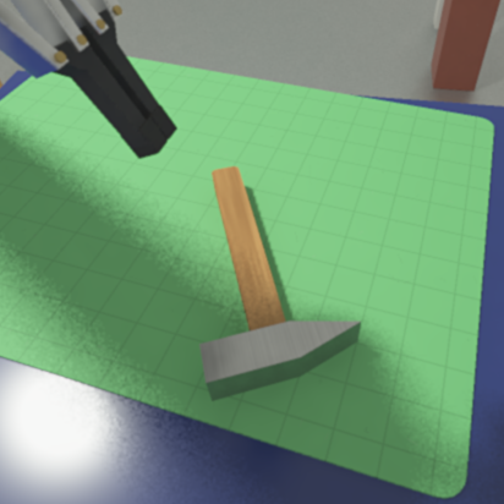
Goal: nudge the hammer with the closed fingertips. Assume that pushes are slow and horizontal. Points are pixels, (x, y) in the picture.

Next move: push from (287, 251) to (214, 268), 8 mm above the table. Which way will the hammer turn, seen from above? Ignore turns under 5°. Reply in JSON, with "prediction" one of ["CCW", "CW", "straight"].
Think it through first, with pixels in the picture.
In the picture, it goes mostly left.
The center of mass is at (266, 343).
The push's line passes above the center of mass.
Pushing left, above the center of mass, turns it counterclockwise.
Answer: {"prediction": "CCW"}
